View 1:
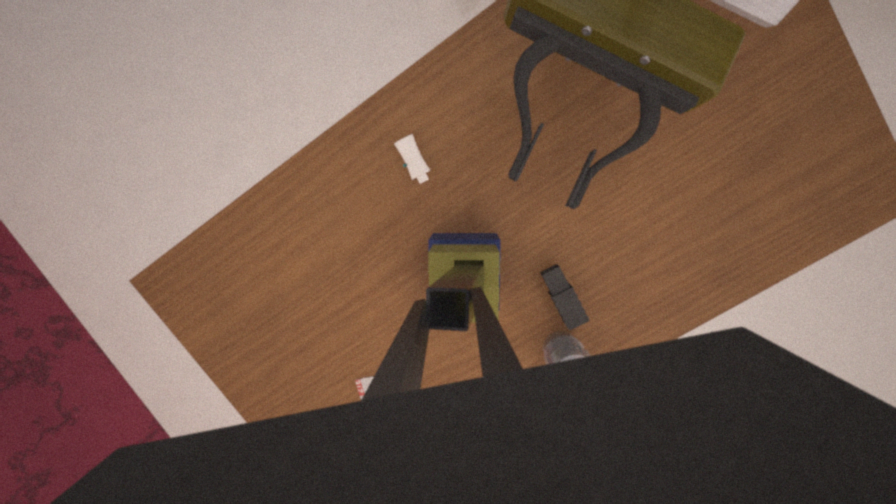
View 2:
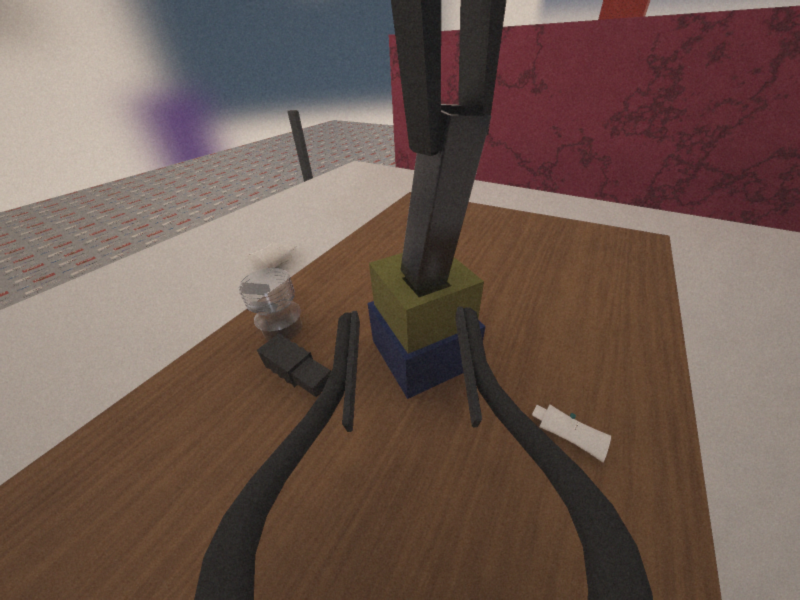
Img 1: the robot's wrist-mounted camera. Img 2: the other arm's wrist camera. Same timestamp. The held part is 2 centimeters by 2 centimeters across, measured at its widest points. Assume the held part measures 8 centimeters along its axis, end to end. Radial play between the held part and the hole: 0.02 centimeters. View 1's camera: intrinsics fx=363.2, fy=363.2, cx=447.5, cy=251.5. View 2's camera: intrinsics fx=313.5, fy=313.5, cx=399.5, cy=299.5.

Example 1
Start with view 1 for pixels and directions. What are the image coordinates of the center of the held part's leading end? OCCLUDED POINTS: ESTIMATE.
(469, 279)

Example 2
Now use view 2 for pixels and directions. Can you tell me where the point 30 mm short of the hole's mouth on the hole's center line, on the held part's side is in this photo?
(426, 232)

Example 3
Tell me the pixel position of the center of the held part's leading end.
(423, 276)

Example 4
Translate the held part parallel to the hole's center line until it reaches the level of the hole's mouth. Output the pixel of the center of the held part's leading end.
(423, 279)

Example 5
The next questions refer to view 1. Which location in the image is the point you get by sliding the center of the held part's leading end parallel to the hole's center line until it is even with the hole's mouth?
(469, 278)

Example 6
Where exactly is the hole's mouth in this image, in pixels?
(469, 274)

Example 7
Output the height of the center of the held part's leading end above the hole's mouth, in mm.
2.5

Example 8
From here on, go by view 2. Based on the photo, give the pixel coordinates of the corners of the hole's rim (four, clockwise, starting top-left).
(401, 277), (432, 267), (451, 285), (419, 297)

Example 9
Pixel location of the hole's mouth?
(426, 281)

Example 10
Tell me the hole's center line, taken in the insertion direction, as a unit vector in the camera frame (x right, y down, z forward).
[0.05, 0.77, 0.64]

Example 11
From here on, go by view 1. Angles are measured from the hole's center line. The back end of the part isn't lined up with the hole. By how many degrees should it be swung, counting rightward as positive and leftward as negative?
+8°

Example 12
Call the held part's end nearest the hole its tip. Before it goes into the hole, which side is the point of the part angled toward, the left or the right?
It's angled toward the right.

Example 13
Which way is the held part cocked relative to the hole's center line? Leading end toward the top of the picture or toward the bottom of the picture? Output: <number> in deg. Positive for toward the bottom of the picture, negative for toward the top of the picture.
5

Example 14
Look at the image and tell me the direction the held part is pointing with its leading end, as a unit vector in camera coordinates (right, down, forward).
[0.18, -0.10, 0.98]

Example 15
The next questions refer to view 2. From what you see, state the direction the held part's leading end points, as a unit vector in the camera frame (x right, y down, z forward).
[-0.11, 0.75, 0.65]

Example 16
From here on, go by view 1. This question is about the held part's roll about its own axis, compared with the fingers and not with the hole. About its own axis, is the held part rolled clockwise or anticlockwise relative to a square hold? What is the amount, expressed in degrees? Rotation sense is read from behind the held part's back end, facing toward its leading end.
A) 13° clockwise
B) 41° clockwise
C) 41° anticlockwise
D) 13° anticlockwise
A

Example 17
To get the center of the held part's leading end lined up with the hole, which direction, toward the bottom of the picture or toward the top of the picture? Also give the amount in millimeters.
2.5 mm up

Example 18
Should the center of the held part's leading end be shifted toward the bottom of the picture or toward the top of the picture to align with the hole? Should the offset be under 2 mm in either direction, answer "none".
up

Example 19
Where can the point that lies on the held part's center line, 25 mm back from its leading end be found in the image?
(464, 286)

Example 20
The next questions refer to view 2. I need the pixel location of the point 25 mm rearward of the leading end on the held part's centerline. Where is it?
(431, 236)

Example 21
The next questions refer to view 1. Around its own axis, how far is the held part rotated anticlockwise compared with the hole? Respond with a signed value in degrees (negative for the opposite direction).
0

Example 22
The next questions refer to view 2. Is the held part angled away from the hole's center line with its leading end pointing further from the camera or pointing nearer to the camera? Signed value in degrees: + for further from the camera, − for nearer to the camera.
1
